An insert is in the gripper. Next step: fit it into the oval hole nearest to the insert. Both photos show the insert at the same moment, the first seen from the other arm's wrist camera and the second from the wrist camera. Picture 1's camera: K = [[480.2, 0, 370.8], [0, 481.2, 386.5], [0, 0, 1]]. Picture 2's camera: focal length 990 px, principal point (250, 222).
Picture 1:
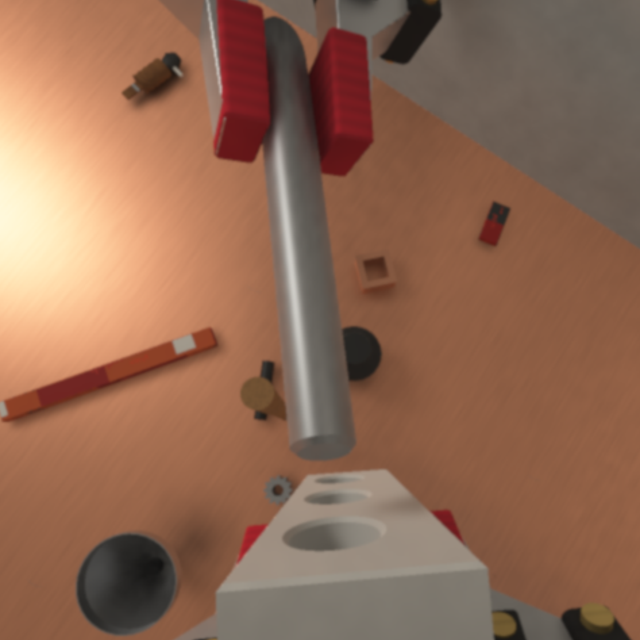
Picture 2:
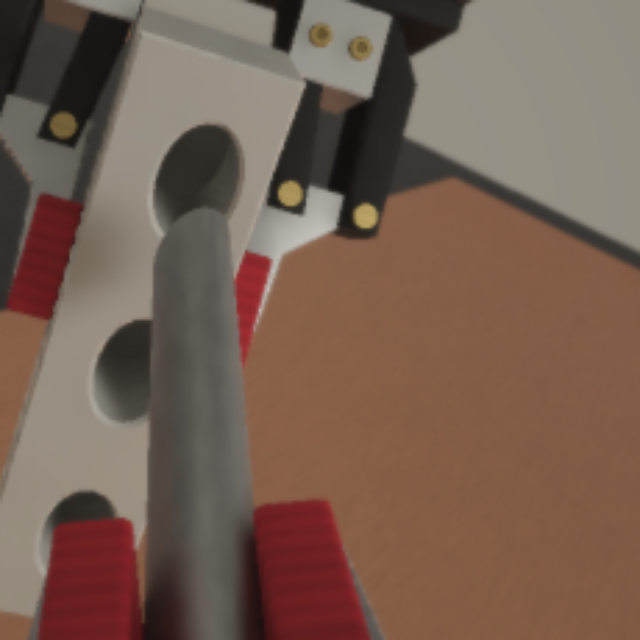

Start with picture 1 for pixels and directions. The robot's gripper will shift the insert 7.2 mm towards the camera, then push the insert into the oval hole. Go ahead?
Not yet. Swing the insert's back end 3 deg right and 12 deg towards the camera, pivoting on its tip. Twist it 3 deg counterclockwise, as seen from its back end. Then make that move, and push it straight in.
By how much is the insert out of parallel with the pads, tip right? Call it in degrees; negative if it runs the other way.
-2
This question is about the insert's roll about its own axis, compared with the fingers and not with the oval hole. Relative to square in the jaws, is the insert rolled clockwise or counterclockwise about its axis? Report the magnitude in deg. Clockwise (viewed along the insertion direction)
23 deg clockwise
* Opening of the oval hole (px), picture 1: (334, 530)
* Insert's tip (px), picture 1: (324, 452)
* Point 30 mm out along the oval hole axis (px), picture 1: (322, 329)
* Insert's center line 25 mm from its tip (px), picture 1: (309, 314)
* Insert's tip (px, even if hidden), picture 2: (191, 251)
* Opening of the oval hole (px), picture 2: (196, 186)
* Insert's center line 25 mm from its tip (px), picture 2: (194, 357)
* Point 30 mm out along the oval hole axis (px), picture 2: (203, 255)
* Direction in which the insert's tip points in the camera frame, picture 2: [-0.07, -0.55, 0.83]
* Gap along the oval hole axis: 11.1 mm
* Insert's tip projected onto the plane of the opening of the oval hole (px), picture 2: (189, 226)
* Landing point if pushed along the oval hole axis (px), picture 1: (328, 522)
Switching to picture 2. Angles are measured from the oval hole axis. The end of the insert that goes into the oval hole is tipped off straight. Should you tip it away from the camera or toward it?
away
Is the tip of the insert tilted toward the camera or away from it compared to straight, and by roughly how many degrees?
Toward the camera, 13°
